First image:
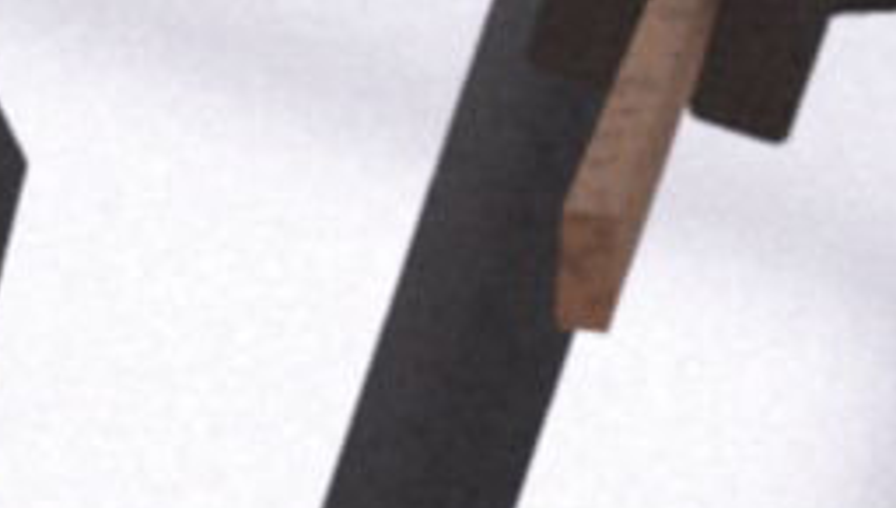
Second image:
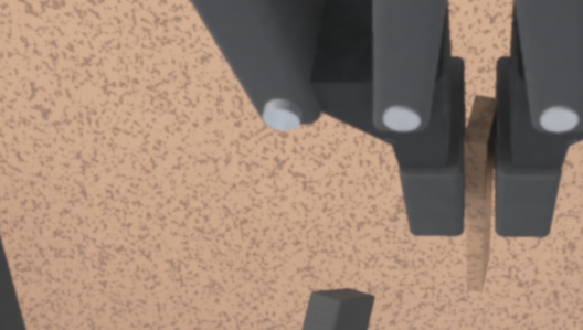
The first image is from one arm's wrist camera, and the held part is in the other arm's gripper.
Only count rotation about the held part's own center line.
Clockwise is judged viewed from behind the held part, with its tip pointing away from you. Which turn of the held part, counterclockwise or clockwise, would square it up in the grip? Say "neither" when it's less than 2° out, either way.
counterclockwise
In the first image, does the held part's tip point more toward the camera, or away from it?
toward
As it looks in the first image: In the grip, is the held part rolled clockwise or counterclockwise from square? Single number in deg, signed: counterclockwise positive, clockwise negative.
11
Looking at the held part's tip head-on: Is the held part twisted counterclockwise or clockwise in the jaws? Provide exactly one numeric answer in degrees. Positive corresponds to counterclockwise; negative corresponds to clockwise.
11
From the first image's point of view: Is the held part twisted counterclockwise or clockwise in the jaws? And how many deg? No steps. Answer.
counterclockwise, 11°
